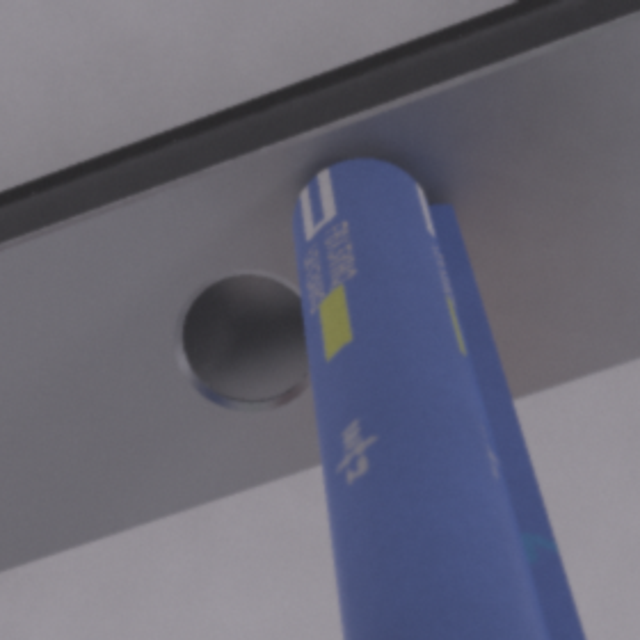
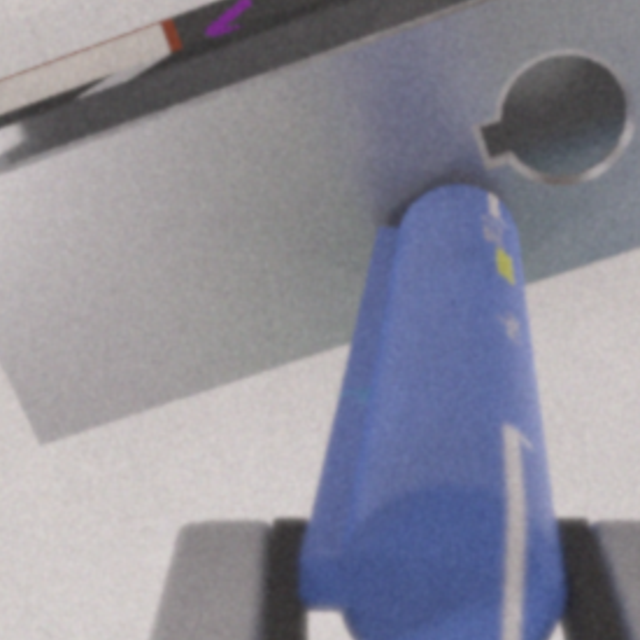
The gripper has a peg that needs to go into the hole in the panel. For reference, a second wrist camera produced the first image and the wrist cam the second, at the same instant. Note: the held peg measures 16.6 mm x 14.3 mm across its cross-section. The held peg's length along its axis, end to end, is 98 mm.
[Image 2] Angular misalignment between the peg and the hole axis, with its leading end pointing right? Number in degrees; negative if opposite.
2
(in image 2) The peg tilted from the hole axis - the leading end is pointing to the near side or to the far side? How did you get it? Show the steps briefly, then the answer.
If it were straight, the peg would be seen about 22° from end-on
It's seen about 13° from end-on
Its tail end leans 22 - 13 = 9° to the near side, so its leading end points to the far side
So: far side
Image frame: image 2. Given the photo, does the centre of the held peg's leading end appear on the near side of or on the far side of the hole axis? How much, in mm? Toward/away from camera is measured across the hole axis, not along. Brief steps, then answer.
Image 2: leading end at (457, 242), hole at (564, 118)
Image 1: leading end at (360, 219), hole at (249, 342)
Let g be the gap along the axis, d the offset away from image 2's camera, and s the offset to the right in image 2
s ≈ -16.2 mm
In image 2 it looks 7.9 mm out along the axis: 0.33 g + 0.94 d + 0.12 s = 7.9
In image 1 it looks -14.6 mm out along the axis: 0.34 g - 0.81 d + 0.48 s = -14.6
Solving: g = 2.7 mm, d = 9.5 mm
So: far side, 9.5 mm
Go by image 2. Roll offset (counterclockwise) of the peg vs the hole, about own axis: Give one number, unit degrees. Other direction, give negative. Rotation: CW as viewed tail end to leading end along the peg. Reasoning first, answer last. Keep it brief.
Across its leading end, its midline runs from (396, 240) to (519, 244)
Matched to the hole, that would run from (399, 261) to (516, 223)
So it's rolled about 20° clockwise
So: -20
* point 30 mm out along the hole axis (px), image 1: (230, 449)
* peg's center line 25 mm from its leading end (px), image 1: (382, 331)
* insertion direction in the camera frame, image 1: [0.00, -0.43, 0.90]
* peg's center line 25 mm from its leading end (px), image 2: (456, 296)
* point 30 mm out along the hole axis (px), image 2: (605, 208)
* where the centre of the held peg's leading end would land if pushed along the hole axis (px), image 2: (456, 234)
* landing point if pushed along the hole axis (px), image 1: (360, 213)
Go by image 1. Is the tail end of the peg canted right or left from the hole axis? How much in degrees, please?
right, 6 deg
